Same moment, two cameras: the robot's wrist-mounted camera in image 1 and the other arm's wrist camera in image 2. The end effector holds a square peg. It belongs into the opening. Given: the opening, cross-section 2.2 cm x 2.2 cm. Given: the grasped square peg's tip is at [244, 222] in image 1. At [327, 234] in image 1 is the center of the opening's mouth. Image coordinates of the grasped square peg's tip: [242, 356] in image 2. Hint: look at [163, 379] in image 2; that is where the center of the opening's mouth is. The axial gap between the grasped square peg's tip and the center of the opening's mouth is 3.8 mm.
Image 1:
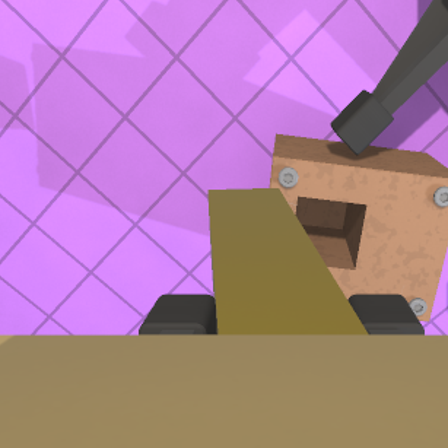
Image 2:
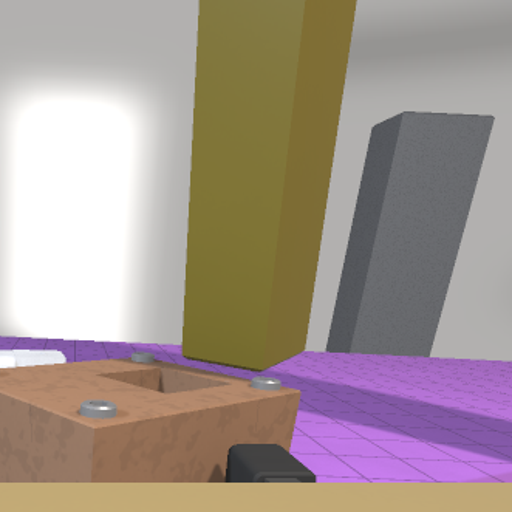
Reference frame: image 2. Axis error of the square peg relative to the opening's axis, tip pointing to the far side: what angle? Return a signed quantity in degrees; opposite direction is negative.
7
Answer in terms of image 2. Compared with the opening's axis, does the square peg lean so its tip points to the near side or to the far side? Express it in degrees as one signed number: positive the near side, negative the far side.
-7
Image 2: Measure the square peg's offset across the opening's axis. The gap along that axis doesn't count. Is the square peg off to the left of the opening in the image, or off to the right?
It's off to the right.
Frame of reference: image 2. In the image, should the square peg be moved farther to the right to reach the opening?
No
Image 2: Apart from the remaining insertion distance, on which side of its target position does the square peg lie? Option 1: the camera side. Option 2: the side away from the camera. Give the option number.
2
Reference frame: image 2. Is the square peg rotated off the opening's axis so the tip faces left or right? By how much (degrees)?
right, 4°
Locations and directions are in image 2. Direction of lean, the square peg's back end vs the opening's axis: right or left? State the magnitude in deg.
left, 4°
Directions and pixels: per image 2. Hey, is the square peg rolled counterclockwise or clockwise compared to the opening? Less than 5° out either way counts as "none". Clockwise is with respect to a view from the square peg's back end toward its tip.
counterclockwise
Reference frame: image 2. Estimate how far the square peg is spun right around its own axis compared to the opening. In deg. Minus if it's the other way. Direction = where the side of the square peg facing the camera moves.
7
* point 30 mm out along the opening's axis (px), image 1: [333, 264]
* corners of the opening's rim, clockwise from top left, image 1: [297, 196], [367, 204], [355, 270], [289, 262]
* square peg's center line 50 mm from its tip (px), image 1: [259, 276]
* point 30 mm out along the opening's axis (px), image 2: [179, 236]
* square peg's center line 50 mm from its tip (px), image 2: [265, 124]
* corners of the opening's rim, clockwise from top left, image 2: [95, 374], [160, 367], [233, 384], [166, 393]
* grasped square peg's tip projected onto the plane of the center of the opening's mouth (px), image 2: [240, 371]
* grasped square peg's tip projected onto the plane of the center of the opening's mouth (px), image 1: [244, 219]
